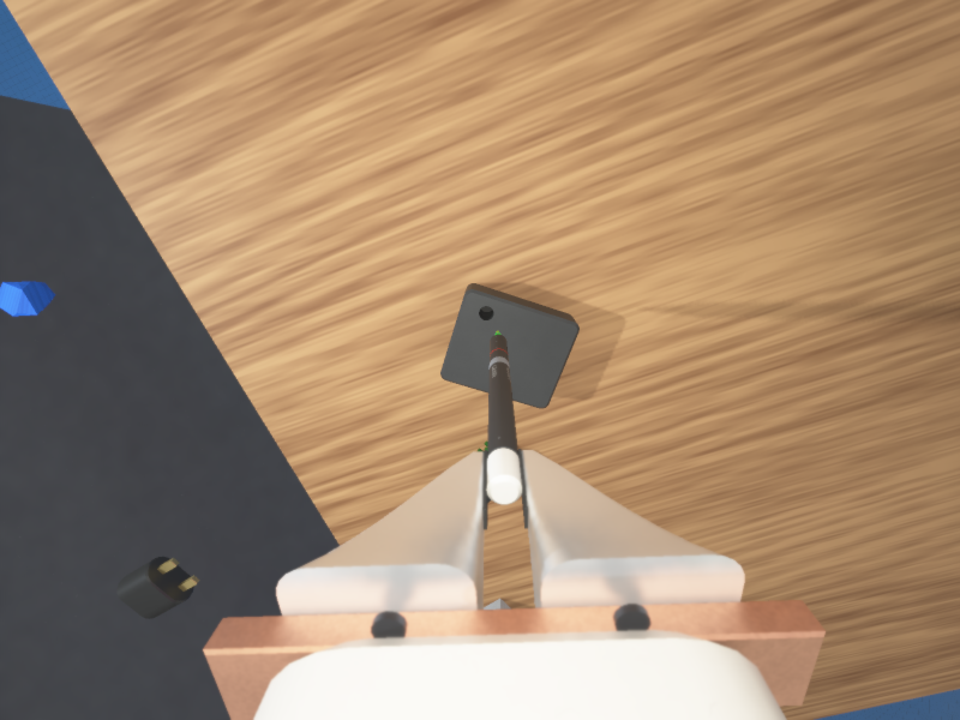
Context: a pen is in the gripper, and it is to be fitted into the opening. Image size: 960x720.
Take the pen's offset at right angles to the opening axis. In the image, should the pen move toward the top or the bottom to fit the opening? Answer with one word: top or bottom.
top
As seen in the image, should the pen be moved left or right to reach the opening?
Left
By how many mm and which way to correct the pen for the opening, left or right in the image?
6.6 mm left
